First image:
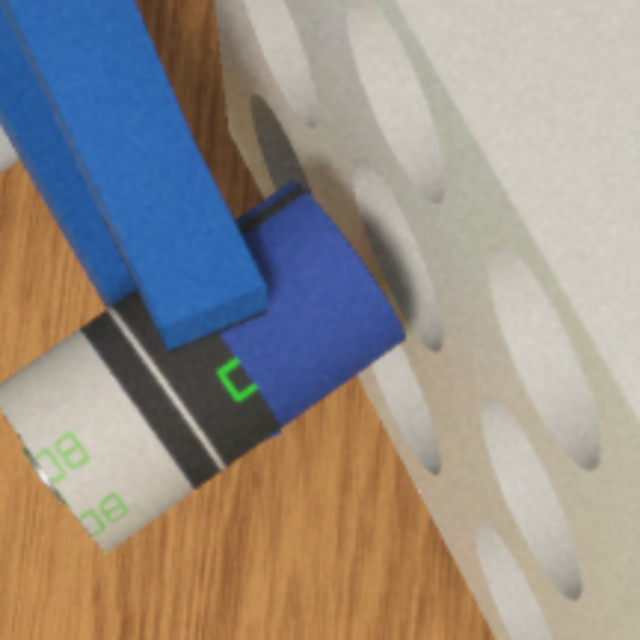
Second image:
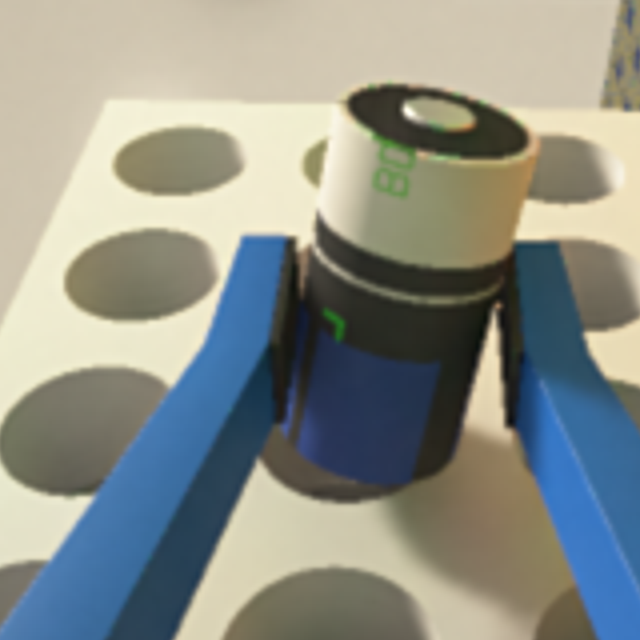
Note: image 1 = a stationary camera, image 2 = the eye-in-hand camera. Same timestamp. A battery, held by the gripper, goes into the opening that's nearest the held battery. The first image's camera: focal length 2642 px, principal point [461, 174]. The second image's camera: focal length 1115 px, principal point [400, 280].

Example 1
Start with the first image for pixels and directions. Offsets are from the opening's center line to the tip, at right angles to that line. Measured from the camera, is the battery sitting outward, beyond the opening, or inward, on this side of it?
Outward

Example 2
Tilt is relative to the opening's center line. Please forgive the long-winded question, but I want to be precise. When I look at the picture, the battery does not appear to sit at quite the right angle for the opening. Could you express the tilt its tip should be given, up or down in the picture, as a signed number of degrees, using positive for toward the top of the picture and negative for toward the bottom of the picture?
-13°

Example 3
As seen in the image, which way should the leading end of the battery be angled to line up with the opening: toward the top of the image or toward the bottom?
bottom

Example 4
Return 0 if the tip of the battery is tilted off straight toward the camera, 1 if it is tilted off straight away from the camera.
0

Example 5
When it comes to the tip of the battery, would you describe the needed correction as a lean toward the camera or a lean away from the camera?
Away

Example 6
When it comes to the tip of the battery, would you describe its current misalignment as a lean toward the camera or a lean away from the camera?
Toward

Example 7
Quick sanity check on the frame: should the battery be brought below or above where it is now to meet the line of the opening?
Below

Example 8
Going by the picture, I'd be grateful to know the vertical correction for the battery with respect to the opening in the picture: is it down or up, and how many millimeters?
Down, 2 mm
